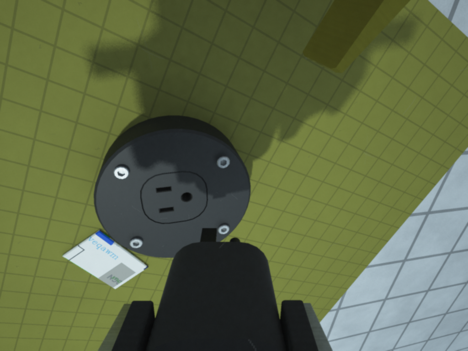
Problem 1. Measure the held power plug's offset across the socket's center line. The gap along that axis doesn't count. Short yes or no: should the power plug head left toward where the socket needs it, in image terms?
Yes
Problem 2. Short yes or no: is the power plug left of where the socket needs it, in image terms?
No
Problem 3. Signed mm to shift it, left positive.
17.1 mm
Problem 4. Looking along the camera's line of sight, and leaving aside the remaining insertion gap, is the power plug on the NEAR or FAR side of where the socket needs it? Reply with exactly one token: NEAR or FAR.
FAR
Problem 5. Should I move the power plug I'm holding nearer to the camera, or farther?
I should move it nearer.
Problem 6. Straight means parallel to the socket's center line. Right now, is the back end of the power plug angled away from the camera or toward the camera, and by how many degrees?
Toward the camera, 10.7 degrees
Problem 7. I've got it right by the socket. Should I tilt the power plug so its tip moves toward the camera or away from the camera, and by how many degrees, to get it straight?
Tip toward the camera, 10.7°
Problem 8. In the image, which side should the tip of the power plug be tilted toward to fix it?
Left
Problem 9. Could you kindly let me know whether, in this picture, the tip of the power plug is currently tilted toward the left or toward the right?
The tip is tilted toward the right.
